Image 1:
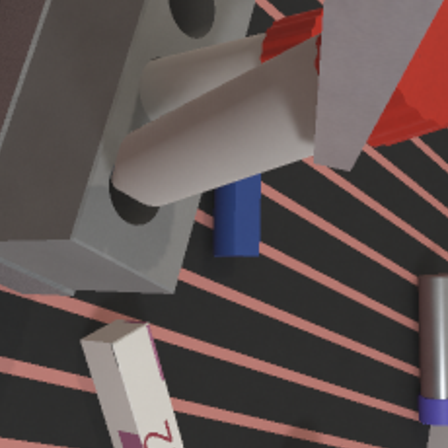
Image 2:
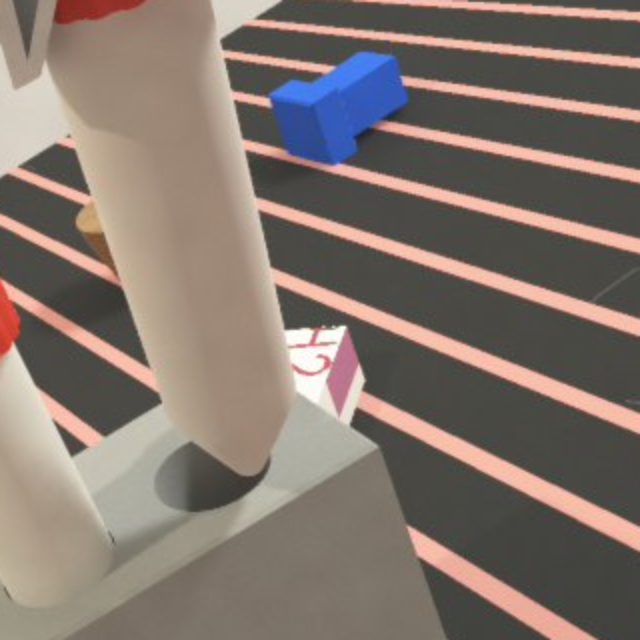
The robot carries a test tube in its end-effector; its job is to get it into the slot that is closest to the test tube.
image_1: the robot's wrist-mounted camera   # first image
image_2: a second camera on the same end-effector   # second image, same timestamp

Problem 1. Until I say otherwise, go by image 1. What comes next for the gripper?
Tilt the test tube's rear end 8° toward the bottom of the picture and 13° to the far side, pivoting on its tip. Shift the test tube 3 mm toward the bottom of the picture and 11 mm to the far side. Then slide it straight in.
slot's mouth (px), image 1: (136, 189)
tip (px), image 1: (120, 180)
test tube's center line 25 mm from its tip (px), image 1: (166, 160)
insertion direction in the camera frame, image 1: [-0.75, -0.05, 0.66]
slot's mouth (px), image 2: (211, 470)
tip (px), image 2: (248, 463)
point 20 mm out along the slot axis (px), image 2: (171, 379)
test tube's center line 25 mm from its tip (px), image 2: (220, 362)
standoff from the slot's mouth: 6 mm
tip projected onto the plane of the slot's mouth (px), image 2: (259, 489)
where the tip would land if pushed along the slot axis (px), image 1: (106, 182)
